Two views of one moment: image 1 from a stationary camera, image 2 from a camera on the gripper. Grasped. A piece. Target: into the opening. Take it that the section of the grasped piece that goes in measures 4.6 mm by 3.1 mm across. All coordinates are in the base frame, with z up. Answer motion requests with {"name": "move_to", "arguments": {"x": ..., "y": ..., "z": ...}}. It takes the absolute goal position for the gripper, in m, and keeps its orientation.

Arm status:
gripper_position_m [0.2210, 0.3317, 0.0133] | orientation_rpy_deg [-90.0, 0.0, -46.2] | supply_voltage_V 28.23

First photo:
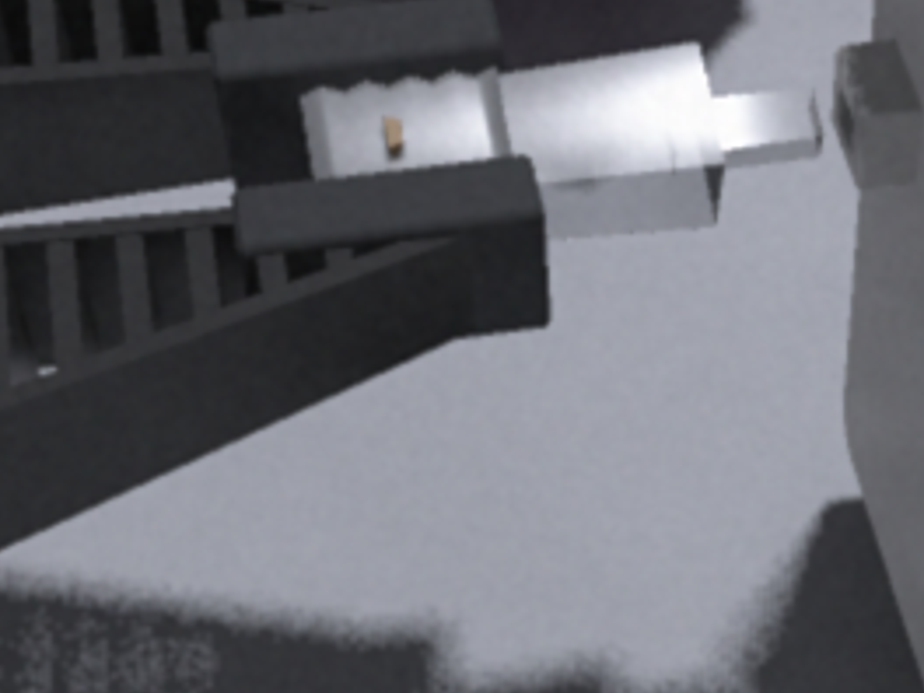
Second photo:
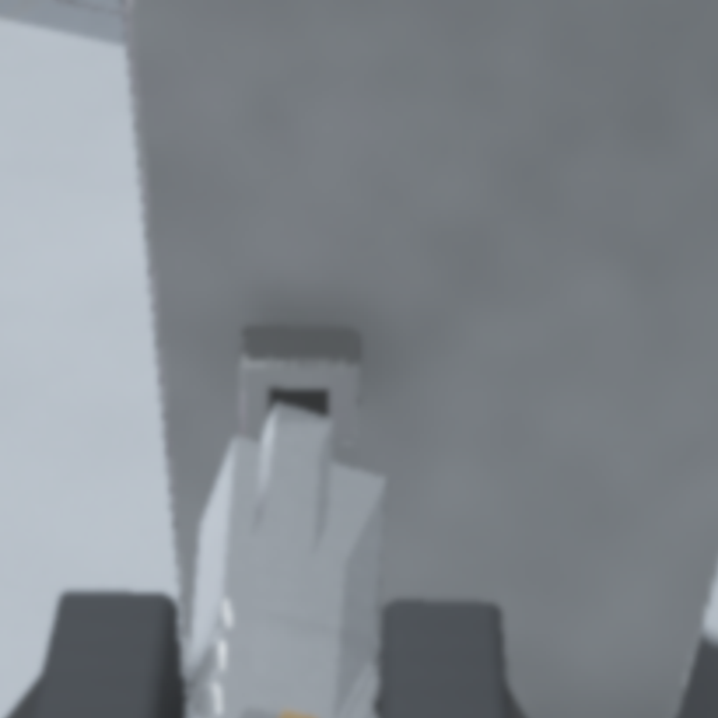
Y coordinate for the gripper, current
0.3317
